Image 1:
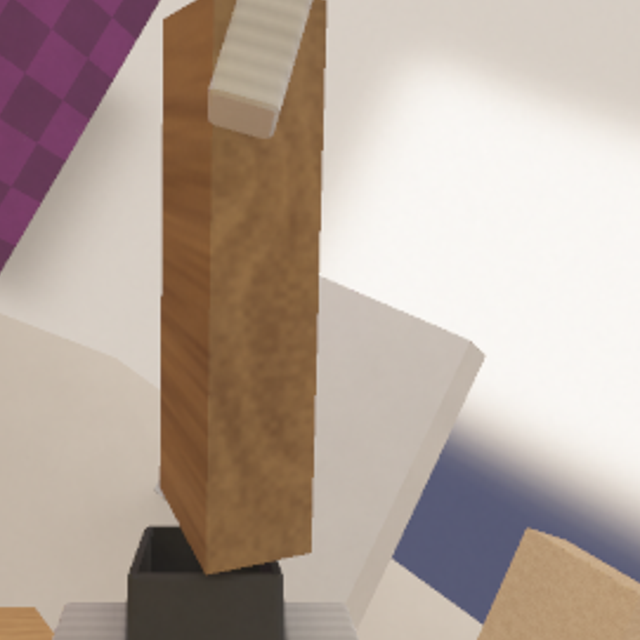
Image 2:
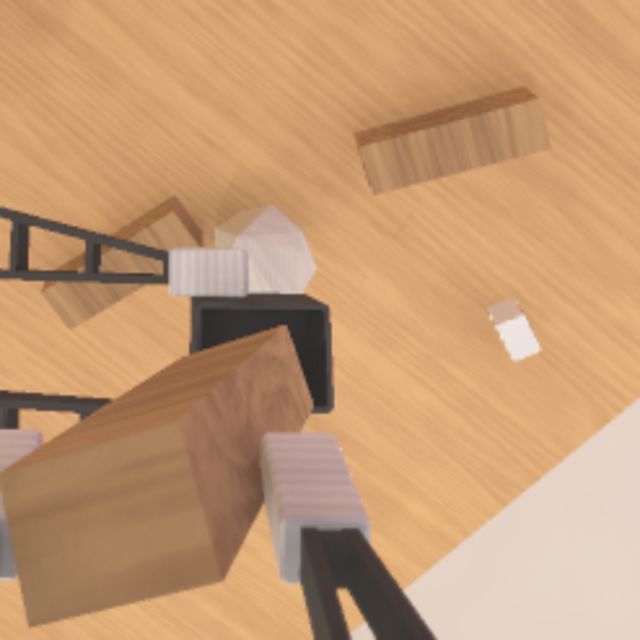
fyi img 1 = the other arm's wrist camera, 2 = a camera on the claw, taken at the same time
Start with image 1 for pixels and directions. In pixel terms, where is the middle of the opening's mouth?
x=205, y=547

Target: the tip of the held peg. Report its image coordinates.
x=229, y=517

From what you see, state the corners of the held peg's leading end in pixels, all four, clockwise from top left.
x=159, y=488, x=247, y=474, x=311, y=553, x=205, y=574

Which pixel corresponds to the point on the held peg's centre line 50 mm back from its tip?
x=234, y=215

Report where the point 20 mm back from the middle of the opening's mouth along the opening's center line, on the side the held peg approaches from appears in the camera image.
x=205, y=423

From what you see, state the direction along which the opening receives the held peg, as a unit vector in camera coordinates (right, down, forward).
[0.00, 0.97, -0.23]

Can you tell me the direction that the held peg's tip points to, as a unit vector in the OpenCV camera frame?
[-0.01, 1.00, 0.09]

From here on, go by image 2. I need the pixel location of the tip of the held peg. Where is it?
x=245, y=380

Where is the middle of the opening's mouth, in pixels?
x=263, y=356

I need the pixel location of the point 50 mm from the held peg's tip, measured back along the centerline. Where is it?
x=180, y=446

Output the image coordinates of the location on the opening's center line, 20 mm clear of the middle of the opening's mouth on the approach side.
x=277, y=374

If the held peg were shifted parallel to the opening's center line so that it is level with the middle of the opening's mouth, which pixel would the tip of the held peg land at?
x=243, y=375

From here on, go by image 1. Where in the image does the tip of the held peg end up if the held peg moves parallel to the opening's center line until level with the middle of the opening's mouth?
x=229, y=555

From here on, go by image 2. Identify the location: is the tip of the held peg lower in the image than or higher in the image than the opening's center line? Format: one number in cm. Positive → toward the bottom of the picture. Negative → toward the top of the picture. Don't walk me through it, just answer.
+0.4

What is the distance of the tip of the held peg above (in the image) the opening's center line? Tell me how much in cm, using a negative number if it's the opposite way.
-0.4

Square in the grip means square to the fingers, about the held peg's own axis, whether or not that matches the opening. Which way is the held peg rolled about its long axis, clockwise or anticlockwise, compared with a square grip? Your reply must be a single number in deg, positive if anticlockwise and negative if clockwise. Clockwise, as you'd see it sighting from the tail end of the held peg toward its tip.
+19.1

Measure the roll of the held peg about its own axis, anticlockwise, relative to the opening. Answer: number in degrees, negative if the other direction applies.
+19.0

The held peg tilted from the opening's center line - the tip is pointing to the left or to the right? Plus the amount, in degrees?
Right, 18.6 degrees

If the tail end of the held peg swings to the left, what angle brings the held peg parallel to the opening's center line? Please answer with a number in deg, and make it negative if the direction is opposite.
-18.6

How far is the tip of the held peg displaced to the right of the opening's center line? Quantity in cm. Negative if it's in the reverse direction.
-0.5

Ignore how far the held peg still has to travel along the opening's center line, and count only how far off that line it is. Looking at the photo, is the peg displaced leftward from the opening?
Yes

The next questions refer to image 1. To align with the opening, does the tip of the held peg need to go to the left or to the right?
Left
